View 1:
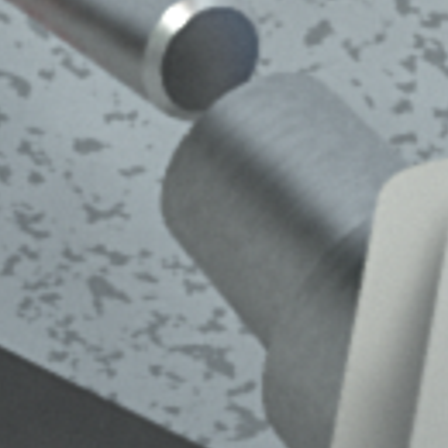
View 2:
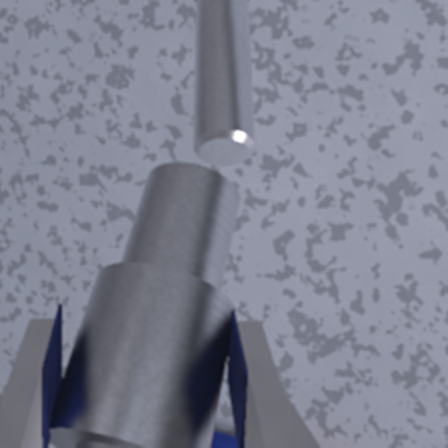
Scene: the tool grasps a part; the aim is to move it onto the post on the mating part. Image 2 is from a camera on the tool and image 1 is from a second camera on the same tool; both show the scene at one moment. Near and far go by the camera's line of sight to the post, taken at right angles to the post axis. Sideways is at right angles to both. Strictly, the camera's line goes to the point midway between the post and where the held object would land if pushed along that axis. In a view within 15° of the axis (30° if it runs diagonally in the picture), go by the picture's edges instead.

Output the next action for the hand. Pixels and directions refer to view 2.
Swing the part's rear end 12 deg right, pivoting on its leading end. Move the part 6 mm right and 2 mm farther from the camera. Then push it straight on.
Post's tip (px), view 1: (210, 59)
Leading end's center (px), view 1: (253, 161)
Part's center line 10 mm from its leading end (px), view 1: (316, 228)
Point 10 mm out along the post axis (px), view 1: (270, 97)
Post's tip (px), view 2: (224, 152)
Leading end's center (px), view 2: (193, 188)
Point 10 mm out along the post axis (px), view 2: (224, 197)
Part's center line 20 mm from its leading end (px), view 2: (167, 288)
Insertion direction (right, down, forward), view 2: [0.04, -0.77, 0.64]
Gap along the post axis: 9 mm
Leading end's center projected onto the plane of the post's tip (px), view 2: (194, 148)
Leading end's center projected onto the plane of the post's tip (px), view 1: (199, 124)
